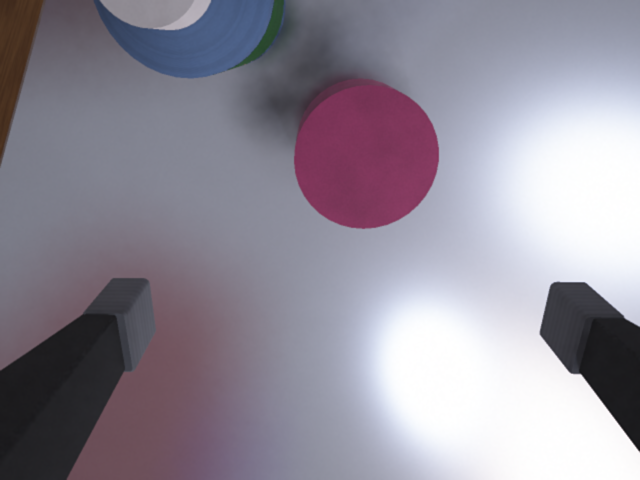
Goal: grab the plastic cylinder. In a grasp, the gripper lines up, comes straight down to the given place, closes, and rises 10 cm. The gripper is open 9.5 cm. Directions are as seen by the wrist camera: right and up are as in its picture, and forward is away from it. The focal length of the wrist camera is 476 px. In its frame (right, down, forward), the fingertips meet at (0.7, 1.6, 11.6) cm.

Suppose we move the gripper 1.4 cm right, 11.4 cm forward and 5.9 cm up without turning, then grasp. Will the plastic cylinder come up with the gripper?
Yes.

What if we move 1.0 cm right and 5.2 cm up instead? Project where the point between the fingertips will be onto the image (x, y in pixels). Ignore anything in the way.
(392, 93)

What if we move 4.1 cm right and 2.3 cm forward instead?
(485, 296)

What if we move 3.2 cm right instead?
(482, 307)

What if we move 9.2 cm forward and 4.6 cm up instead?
(336, 172)

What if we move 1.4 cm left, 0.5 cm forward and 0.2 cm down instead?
(293, 312)

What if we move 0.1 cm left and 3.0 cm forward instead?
(339, 293)

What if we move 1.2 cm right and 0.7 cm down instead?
(400, 337)

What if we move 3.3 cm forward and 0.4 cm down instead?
(343, 306)
